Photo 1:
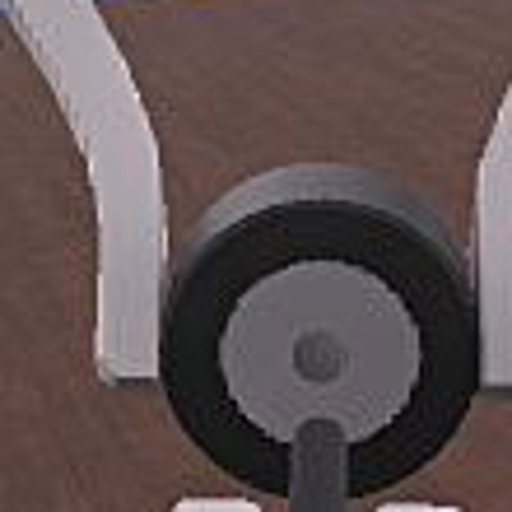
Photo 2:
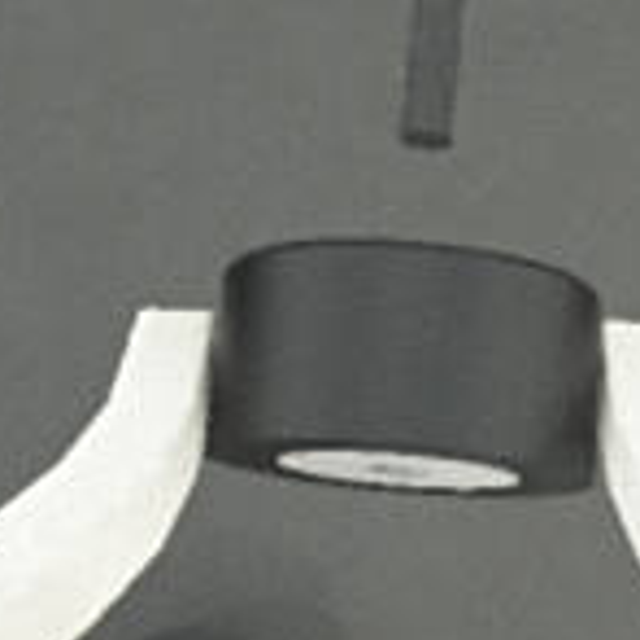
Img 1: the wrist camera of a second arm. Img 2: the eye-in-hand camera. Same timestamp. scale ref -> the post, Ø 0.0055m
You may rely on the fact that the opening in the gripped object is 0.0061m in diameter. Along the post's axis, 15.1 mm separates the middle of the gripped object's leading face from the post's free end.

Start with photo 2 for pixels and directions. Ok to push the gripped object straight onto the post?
Not yet. Tilt the gripped object's tail end 3° nearer to the camera, pivoting on its leading end. Shift the gripped object 2.9 mm further from the camera. Then push it straight on.
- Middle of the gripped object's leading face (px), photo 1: (320, 356)
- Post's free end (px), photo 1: (319, 441)
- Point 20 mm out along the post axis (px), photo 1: (321, 364)
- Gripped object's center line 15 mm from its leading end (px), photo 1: (320, 312)
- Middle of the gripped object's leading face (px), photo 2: (413, 285)
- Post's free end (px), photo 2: (425, 140)
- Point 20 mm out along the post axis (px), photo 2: (406, 346)
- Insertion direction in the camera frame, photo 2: [0.09, -0.93, 0.37]
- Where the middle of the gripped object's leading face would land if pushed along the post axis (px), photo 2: (428, 130)
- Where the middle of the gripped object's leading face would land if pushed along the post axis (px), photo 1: (318, 415)
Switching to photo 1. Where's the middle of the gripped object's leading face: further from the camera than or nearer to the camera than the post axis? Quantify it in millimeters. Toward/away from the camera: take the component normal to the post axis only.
Nearer, 2.9 mm
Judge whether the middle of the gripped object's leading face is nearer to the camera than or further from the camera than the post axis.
Nearer
